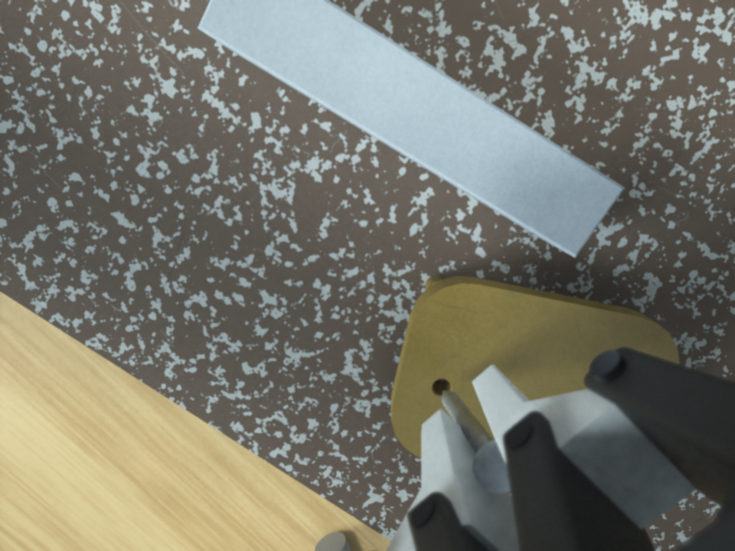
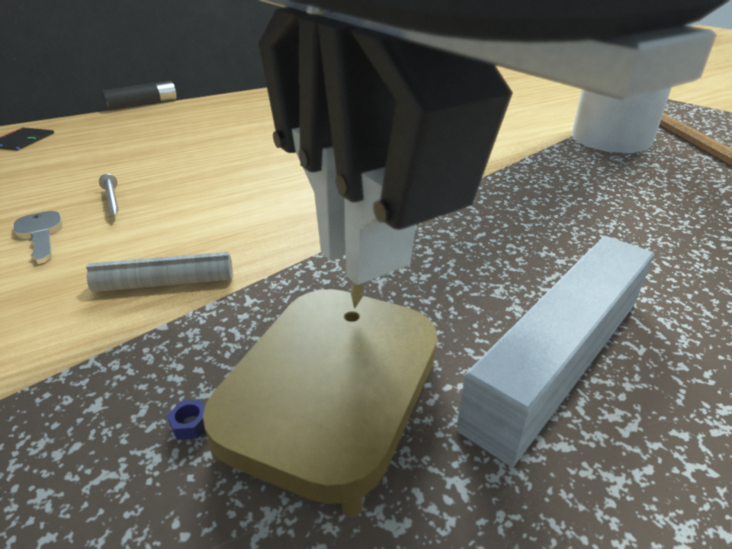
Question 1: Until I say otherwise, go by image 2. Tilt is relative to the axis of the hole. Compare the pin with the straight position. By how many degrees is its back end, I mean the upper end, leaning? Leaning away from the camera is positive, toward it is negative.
-8°
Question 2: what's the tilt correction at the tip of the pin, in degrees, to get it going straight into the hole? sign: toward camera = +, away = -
+8°
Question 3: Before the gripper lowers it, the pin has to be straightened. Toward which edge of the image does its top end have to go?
Left
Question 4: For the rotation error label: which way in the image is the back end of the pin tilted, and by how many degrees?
Right, 7°
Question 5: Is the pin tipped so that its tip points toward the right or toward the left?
Its tip points toward the left.
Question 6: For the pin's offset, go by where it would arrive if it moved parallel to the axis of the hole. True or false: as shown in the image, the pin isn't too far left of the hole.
True
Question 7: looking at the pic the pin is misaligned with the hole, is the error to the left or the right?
to the right
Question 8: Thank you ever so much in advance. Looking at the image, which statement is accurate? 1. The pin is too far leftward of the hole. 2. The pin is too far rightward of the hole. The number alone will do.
2
